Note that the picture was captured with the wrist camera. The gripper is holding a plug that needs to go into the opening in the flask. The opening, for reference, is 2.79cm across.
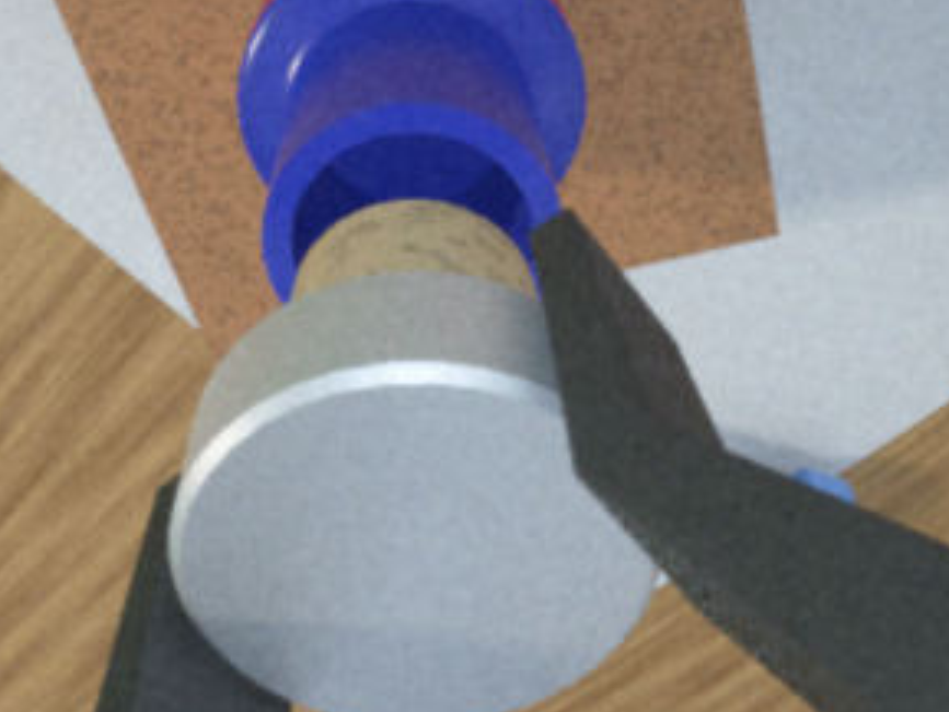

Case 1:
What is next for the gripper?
It's lined up and straight, so push it straight in.

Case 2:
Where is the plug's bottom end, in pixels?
(414, 309)

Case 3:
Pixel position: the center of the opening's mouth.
(412, 244)

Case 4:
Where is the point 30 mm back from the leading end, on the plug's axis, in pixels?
(415, 495)

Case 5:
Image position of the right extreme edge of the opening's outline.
(534, 244)

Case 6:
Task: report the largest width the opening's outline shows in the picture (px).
243 px

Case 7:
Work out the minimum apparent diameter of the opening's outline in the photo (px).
212 px

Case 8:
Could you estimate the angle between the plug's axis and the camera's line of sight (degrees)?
31.2°

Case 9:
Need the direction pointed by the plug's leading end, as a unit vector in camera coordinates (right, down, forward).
[0.00, -0.62, 0.78]

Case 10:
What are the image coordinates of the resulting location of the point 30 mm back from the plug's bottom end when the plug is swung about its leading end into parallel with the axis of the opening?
(415, 496)

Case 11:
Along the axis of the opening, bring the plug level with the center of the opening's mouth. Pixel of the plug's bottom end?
(413, 245)

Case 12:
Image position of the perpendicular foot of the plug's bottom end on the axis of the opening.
(413, 308)
